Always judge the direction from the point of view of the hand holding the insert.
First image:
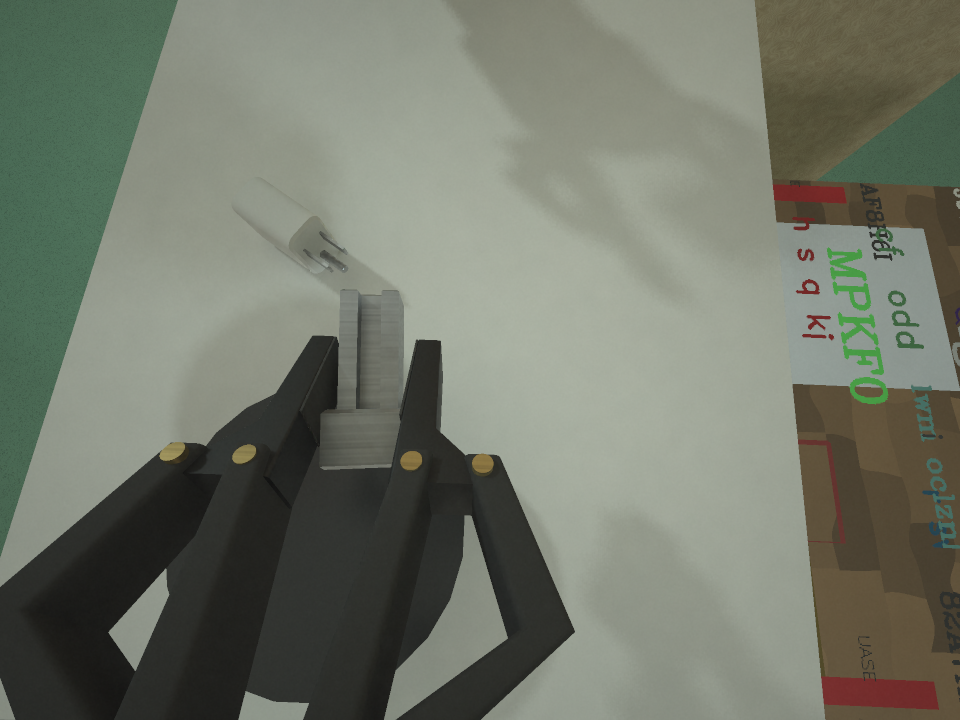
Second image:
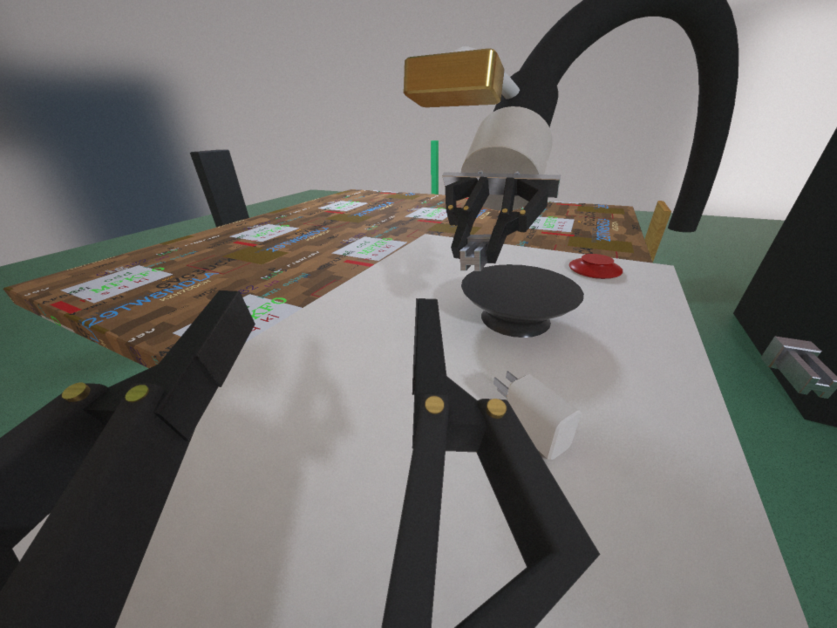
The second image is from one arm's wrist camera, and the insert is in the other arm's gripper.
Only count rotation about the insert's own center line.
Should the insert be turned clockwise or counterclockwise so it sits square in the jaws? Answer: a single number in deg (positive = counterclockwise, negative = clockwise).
6
